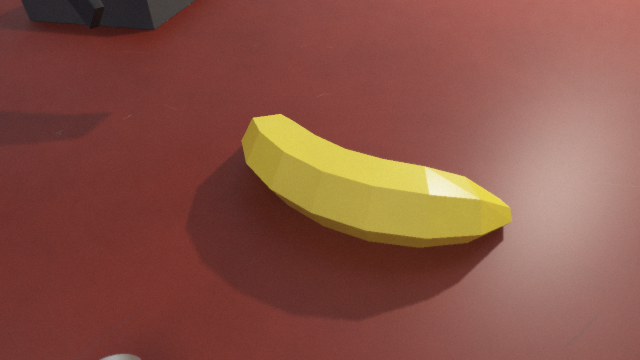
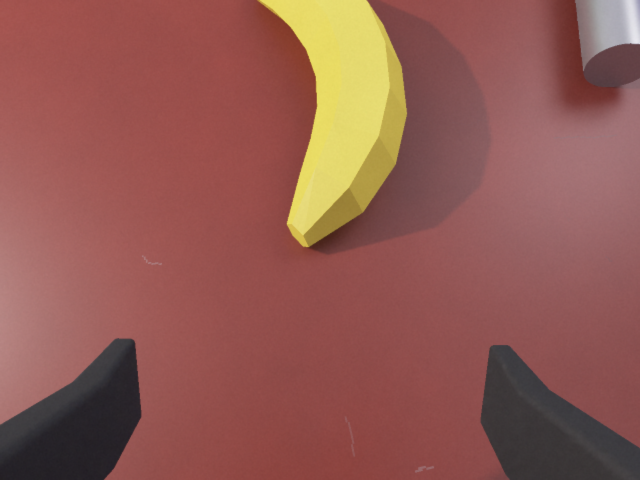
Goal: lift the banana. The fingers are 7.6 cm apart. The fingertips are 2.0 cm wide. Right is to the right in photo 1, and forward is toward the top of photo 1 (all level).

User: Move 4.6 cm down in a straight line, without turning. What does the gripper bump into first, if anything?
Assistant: Nothing
